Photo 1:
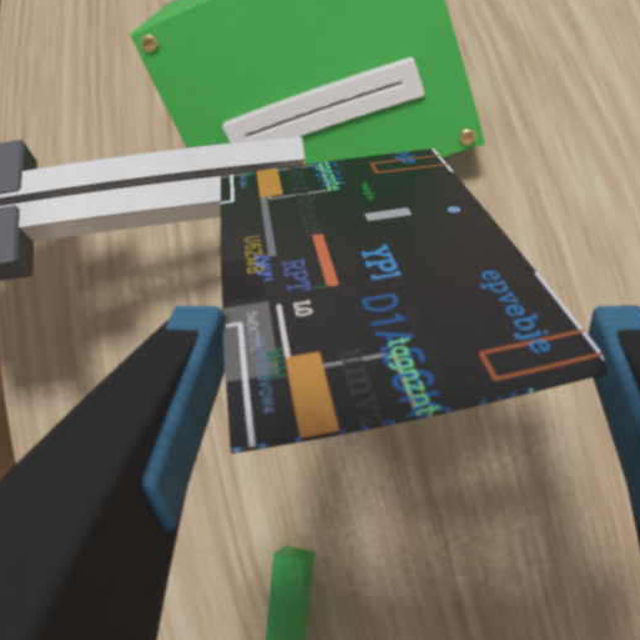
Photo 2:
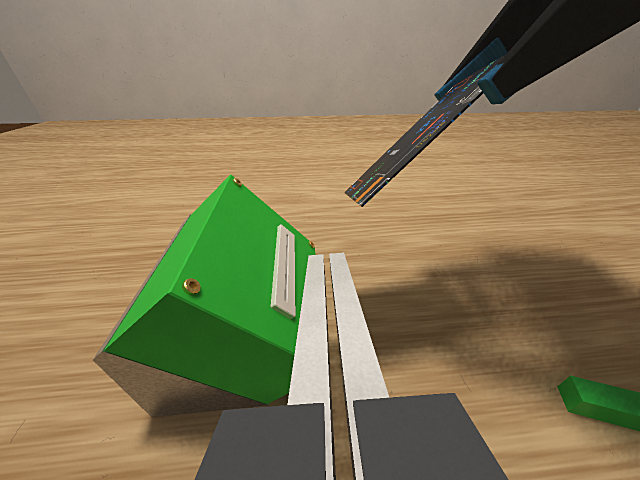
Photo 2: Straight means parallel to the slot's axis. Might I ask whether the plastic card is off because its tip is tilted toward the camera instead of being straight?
Yes
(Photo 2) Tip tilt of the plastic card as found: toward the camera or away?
As found, the tip is tilted 9.7° toward the camera.
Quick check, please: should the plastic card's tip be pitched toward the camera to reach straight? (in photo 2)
No
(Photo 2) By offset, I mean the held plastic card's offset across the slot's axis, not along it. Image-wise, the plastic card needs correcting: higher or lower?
Lower
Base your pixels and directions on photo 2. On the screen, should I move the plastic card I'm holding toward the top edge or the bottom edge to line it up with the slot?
bottom
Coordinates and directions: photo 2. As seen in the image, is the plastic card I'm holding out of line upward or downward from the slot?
upward
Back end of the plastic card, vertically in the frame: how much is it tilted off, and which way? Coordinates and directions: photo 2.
5.9°, up
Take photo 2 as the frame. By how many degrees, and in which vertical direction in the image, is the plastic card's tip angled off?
5.9° down
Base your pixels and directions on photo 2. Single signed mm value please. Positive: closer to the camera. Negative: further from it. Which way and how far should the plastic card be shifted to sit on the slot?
2.7
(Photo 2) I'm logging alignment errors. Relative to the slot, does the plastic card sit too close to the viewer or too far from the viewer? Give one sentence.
It sits too far from the viewer.
